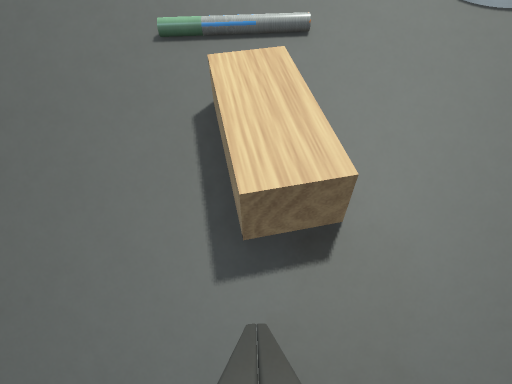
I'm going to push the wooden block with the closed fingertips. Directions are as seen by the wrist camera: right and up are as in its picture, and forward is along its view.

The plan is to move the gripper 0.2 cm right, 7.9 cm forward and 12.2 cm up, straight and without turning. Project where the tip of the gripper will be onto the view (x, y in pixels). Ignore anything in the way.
(259, 57)

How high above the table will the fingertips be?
4.4 cm

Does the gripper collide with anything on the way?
Yes.

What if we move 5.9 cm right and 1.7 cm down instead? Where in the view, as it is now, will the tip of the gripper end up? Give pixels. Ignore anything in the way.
(438, 380)

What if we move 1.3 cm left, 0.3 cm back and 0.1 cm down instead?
(214, 335)

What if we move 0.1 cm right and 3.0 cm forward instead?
(259, 298)

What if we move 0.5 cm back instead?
(256, 335)
